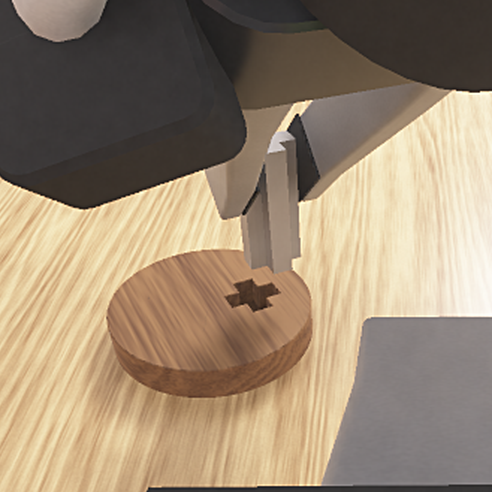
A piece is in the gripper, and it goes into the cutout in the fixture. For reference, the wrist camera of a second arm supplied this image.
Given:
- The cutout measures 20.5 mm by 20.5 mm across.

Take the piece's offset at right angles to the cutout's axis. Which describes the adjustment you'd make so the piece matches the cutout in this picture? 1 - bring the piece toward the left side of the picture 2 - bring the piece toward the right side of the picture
1
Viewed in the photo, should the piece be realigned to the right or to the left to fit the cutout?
Left
